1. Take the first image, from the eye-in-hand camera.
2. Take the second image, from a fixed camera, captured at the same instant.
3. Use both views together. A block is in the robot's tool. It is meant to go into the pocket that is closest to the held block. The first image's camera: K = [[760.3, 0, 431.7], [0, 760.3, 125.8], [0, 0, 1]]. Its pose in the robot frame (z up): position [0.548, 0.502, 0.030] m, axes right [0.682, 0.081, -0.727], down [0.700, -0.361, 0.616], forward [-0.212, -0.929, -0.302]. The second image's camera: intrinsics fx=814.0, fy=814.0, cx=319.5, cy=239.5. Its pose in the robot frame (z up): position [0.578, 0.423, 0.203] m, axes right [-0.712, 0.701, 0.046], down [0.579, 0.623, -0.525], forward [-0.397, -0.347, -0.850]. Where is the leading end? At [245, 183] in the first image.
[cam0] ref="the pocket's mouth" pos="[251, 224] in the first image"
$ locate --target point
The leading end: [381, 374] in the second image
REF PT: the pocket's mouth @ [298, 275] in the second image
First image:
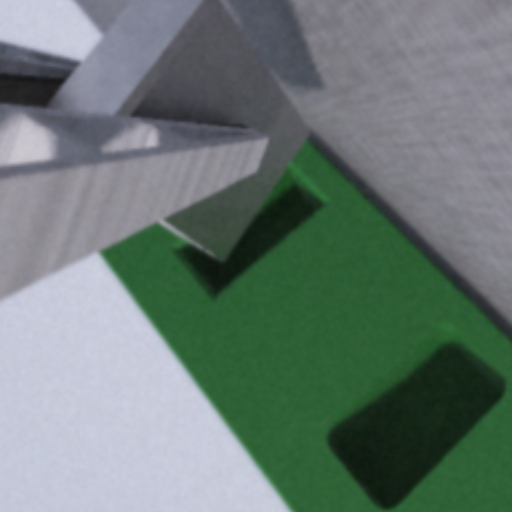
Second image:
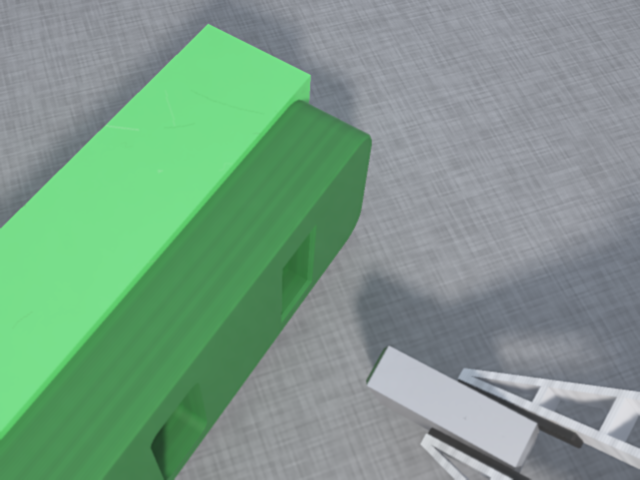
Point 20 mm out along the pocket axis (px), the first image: [218, 177]
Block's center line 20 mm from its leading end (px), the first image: [189, 127]
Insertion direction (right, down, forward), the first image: [0.08, 0.51, 0.85]
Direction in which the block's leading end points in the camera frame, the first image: [0.16, 0.44, 0.89]
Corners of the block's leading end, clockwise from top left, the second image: [383, 348], [394, 369], [378, 397], [365, 380]
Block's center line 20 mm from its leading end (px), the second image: [456, 415]
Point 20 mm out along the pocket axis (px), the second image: [366, 314]
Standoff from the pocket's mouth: 3.07 cm
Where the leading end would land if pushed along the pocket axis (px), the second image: [274, 311]
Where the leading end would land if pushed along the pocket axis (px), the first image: [292, 255]
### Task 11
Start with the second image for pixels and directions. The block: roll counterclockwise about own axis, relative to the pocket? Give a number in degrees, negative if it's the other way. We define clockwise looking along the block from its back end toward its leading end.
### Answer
16.2
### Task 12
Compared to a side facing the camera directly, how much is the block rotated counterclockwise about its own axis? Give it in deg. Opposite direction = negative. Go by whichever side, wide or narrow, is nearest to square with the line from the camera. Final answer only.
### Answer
-6.8
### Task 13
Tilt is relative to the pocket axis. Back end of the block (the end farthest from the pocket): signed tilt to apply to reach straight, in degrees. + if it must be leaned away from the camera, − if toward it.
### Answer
6.1°
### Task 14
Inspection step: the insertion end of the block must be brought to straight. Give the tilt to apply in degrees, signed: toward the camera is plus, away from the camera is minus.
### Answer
6.1°
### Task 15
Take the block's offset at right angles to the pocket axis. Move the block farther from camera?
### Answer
Yes
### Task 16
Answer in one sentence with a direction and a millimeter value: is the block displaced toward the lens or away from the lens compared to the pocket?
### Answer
It is displaced 2.8 mm toward the lens.
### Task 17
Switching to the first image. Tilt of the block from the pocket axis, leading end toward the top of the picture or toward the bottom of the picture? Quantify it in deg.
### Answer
4.8 deg up
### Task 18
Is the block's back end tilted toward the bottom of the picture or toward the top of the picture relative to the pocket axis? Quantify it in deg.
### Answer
4.8 deg down
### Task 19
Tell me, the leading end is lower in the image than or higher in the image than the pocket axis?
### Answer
Lower
